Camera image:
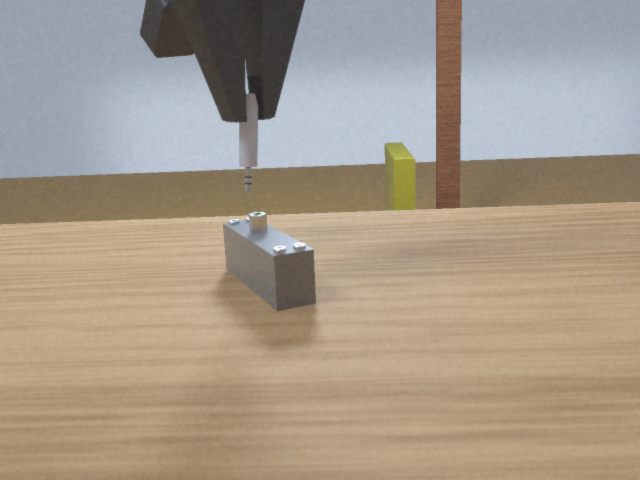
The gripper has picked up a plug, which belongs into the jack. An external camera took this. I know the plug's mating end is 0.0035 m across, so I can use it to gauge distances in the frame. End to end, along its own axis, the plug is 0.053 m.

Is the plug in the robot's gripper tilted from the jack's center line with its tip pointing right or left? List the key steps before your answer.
Tip at [248, 191]
50 mm back along its center line: [248, 98]
If it were straight, that would be at [241, 99]
The difference has a component of 6.8 px right
At about 1.88 px/mm, that's 6.8 / 1.88 = 3.6 mm
Its upper end leans asin(3.6 / 50) = 4° that way, so its tip points left
=> Left
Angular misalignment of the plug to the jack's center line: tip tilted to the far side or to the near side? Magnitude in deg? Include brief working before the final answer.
If it were straight, the plug would be seen about 80° from end-on
It's seen about 82° from end-on
Its upper end leans 82 - 80 = 2° to the far side, so its tip points to the near side
=> Near side, 2 deg
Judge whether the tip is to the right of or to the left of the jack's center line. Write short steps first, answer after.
Tip at [248, 191], jack at [257, 214]
Gap along the axis ≈ 12.7 mm
Pushed straight in, it lands at [249, 214]
Its miss has a component of 7.7 px left
Scale that way ≈ 1.81 px/mm
Offset = 7.7 / 1.81 = 4.3 mm
=> Left
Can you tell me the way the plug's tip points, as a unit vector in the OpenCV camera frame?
[-0.02, 0.98, 0.19]
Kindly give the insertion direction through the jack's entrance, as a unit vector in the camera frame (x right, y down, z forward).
[0.04, 0.97, 0.24]
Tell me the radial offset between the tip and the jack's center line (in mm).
4.3 mm
